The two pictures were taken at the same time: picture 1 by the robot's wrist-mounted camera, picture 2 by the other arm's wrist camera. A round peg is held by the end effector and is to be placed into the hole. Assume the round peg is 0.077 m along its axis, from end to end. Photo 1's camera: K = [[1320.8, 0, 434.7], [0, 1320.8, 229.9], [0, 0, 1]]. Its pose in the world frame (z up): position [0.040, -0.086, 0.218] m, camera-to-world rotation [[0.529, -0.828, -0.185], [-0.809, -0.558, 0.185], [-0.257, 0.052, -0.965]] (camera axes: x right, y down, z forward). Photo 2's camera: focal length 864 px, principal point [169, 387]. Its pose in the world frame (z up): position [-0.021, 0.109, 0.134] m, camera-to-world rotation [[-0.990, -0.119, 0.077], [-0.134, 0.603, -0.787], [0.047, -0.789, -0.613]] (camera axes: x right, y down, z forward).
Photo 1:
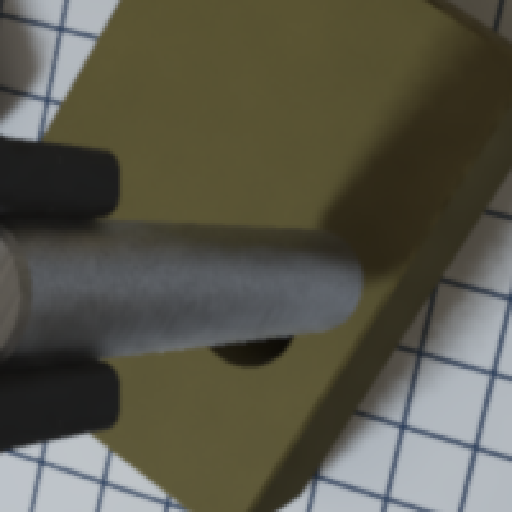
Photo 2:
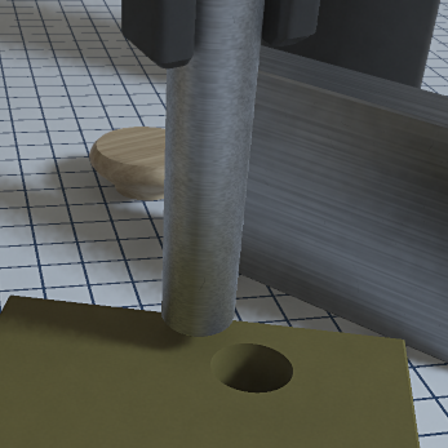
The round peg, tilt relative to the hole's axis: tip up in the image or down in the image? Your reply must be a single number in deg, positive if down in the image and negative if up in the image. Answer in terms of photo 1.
5
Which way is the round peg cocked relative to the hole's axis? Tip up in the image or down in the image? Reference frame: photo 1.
Down
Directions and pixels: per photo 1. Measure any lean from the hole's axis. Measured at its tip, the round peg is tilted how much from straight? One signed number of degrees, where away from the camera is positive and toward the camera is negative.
-4°
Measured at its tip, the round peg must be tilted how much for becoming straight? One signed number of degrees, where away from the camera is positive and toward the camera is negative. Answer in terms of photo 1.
+4°
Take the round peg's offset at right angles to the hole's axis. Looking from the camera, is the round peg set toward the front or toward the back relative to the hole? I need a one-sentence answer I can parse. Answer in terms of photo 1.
It is set toward the front.
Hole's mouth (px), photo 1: [246, 313]
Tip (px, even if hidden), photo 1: [317, 280]
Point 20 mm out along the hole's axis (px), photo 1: [189, 329]
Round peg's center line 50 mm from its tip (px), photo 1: [123, 287]
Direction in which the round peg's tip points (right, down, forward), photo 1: [0.34, 0.02, 0.94]
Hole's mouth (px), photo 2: [251, 367]
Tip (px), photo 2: [197, 315]
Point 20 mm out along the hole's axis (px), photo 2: [263, 281]
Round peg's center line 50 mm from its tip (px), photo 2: [211, 82]
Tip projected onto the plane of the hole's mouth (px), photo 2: [195, 337]
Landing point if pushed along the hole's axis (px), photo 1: [330, 277]
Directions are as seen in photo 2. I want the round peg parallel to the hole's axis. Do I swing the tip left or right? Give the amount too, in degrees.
Left, 1°
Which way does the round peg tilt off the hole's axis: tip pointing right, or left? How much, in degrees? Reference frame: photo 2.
Right, 1°
